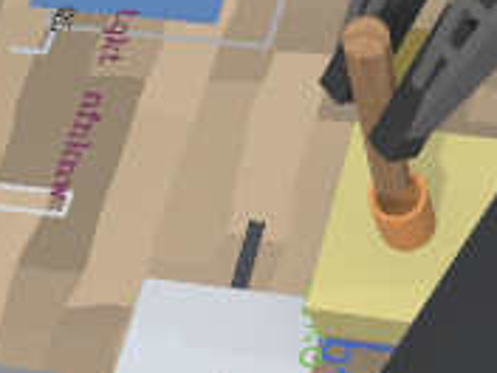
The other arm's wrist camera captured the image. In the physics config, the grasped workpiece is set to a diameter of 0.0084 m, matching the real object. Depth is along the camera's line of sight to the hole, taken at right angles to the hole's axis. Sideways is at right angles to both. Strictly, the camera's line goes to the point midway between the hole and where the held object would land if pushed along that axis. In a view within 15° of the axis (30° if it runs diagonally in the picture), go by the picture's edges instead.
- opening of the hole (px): [397, 194]
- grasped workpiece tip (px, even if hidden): [391, 180]
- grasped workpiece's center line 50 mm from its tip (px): [375, 92]
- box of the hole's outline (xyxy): [375, 174, 419, 214]
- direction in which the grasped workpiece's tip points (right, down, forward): [-0.04, 0.45, 0.89]
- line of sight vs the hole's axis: 27°
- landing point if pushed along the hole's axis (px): [395, 192]
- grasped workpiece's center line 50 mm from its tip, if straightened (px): [352, 67]
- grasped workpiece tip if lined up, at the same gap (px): [393, 182]

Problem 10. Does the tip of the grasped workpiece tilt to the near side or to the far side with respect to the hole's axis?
far side

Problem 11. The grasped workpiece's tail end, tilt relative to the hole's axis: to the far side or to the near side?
near side

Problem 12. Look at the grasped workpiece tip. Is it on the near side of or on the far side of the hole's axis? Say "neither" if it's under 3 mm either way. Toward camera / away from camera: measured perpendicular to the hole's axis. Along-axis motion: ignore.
neither

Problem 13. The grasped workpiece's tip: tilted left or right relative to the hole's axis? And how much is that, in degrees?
left, 3°

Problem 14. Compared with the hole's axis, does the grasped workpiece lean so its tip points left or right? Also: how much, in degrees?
left, 3°
